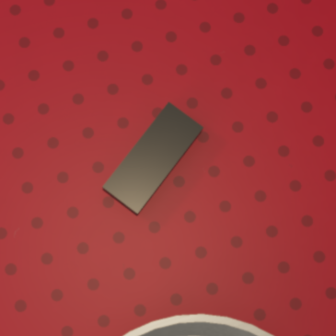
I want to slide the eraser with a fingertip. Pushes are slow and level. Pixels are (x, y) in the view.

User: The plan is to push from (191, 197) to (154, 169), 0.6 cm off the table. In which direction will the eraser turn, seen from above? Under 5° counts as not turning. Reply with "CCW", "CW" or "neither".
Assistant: CW
